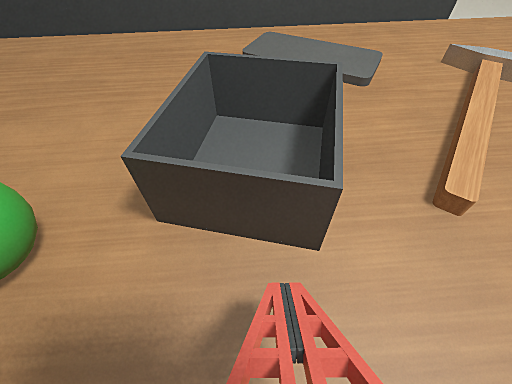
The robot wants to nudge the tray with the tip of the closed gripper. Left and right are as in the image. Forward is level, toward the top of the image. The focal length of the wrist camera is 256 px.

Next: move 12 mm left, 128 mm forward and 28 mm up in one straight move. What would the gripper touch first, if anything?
The tray
